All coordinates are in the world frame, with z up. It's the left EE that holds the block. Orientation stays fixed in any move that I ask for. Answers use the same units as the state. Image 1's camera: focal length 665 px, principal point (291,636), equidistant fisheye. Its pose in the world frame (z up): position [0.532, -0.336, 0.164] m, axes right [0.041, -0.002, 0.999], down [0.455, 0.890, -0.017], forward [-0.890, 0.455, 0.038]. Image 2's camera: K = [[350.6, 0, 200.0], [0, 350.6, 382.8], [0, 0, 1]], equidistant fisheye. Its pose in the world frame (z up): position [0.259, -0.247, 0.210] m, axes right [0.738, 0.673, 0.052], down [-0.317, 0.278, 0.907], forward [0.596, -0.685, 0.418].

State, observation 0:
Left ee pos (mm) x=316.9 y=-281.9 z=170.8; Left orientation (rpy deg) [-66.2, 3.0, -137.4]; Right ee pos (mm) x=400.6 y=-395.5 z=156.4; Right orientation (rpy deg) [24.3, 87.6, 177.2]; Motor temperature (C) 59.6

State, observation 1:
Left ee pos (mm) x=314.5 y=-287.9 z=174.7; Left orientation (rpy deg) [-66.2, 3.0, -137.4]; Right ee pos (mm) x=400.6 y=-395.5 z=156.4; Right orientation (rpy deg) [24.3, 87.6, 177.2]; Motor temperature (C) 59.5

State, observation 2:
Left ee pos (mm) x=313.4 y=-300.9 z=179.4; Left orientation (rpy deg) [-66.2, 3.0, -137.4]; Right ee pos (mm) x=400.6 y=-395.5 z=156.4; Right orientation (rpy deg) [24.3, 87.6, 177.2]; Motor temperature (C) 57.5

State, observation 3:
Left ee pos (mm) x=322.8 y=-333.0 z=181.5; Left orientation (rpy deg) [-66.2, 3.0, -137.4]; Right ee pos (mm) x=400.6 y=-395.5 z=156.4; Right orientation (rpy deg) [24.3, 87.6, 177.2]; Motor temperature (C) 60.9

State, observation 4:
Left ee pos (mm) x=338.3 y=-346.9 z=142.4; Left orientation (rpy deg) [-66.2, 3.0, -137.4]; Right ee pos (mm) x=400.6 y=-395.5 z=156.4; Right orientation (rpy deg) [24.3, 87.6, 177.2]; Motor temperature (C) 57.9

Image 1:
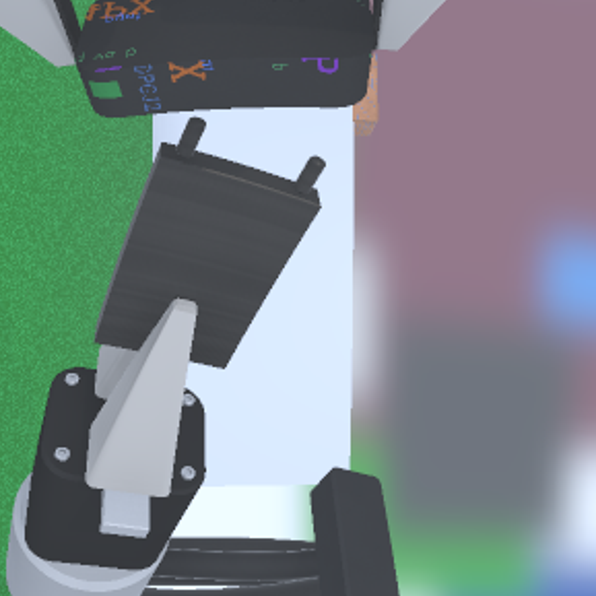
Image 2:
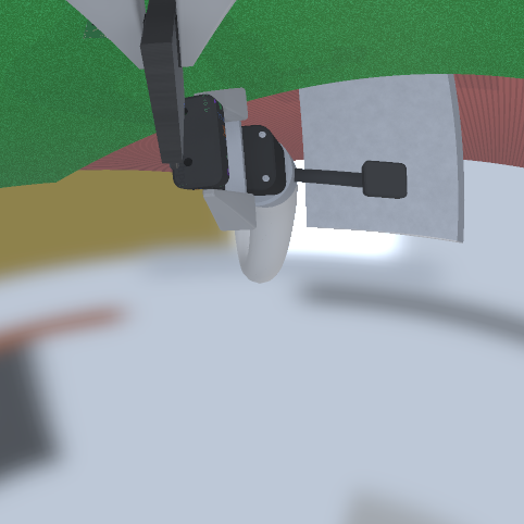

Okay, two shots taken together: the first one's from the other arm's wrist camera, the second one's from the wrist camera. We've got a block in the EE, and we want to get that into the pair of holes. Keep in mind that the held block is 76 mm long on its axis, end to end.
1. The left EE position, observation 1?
x=314.5 y=-287.9 z=174.7

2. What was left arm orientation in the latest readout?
[-66.2, 3.0, -137.4]
